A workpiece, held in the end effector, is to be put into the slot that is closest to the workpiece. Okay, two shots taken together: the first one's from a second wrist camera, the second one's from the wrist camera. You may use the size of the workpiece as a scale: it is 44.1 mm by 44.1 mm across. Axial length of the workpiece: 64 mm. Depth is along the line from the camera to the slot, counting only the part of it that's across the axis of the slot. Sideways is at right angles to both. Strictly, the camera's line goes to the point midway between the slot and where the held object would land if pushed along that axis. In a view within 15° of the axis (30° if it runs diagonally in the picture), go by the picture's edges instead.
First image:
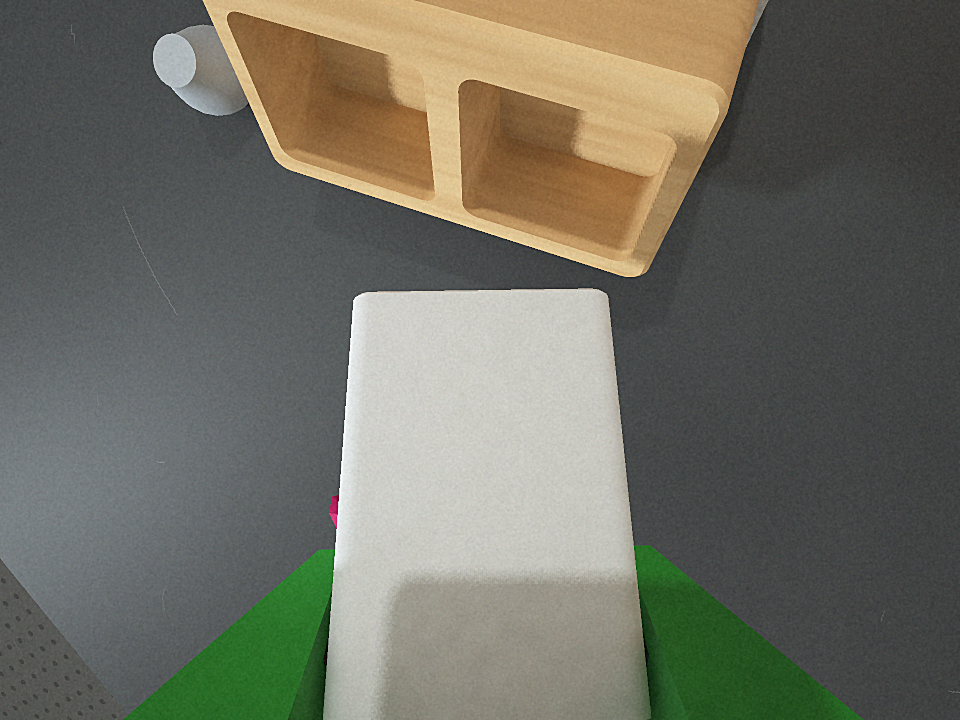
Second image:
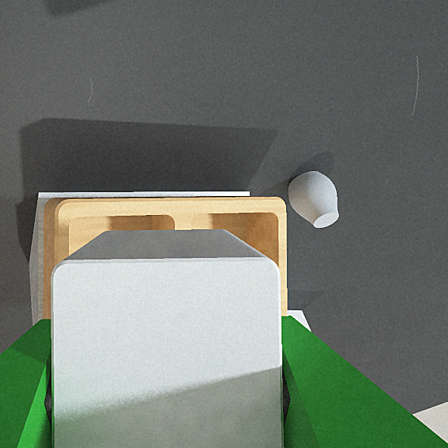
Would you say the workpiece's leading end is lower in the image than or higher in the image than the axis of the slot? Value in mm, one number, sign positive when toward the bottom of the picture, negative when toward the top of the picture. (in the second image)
0.4
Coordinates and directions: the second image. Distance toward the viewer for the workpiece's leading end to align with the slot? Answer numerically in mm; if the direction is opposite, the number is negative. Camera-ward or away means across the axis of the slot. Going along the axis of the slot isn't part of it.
1.9
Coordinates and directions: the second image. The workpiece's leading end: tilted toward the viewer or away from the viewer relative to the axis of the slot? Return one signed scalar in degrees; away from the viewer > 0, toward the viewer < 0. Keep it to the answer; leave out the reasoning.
18
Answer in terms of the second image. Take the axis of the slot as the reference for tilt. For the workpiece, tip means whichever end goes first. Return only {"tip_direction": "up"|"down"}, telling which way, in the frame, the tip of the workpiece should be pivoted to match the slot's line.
{"tip_direction": "down"}
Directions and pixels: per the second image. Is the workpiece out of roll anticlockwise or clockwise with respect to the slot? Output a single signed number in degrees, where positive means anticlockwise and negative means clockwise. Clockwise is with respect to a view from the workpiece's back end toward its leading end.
1
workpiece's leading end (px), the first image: (481, 341)
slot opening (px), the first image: (553, 182)
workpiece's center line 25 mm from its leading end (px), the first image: (483, 463)
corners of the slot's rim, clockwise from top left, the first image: (457, 74), (683, 138), (627, 264), (462, 212)
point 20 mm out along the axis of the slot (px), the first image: (525, 252)
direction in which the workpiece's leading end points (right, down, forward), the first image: [-0.01, -0.93, 0.37]
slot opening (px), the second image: (124, 270)
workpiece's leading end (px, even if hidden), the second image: (165, 296)
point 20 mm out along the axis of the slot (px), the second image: (139, 279)
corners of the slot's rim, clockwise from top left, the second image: (69, 216), (174, 214), (175, 320), (68, 332)
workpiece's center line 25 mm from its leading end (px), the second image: (166, 317)
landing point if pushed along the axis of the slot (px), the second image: (127, 273)
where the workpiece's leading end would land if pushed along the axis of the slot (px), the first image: (548, 176)
